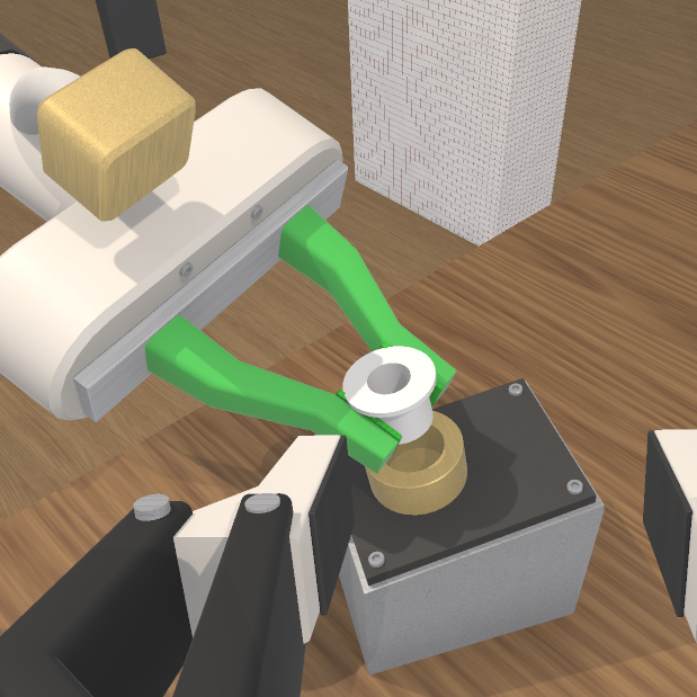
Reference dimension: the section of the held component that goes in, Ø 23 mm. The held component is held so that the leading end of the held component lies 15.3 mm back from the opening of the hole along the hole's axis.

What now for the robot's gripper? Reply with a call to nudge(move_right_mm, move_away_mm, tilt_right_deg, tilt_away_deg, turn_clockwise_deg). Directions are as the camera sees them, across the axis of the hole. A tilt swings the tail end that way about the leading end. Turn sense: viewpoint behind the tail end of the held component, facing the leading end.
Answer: nudge(2.0, -0.1, 2, -2, 0)
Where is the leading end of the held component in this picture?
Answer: (400, 419)
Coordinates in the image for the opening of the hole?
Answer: (412, 446)
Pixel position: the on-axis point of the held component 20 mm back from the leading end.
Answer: (388, 378)
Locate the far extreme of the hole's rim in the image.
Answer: (406, 422)
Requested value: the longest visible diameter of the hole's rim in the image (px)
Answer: 65 px
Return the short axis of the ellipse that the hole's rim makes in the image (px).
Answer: 49 px
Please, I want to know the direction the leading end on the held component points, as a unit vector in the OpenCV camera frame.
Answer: [0.17, 0.69, 0.70]
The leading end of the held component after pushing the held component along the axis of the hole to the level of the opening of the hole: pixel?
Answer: (406, 447)
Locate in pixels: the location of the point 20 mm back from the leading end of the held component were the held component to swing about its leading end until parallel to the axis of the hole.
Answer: (391, 379)
